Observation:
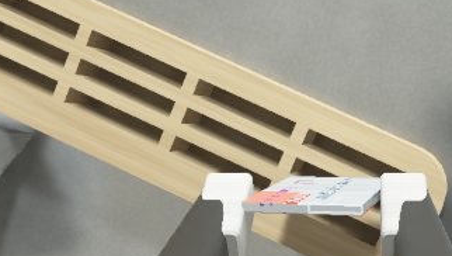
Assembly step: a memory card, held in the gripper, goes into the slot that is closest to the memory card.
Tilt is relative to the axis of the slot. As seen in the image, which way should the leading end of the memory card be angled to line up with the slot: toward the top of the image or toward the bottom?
bottom
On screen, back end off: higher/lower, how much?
Lower, 5°
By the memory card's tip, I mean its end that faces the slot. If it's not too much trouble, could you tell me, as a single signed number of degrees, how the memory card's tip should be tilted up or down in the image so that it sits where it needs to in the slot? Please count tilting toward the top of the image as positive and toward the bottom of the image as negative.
-5°
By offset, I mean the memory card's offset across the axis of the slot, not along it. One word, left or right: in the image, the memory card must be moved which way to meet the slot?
left
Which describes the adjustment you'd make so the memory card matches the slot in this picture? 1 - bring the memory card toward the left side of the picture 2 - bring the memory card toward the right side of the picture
1
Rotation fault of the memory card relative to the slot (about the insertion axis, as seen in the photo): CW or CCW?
CCW
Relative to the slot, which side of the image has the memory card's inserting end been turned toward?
Right
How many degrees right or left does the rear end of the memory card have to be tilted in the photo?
5° right.
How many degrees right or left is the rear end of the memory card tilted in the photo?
5° left.
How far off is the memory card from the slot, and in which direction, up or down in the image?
2.0 mm up
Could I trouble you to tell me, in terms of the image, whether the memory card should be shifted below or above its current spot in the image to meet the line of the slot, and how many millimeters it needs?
Below, 2.0 mm
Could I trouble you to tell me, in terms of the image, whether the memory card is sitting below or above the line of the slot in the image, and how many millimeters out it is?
Above, 2.0 mm
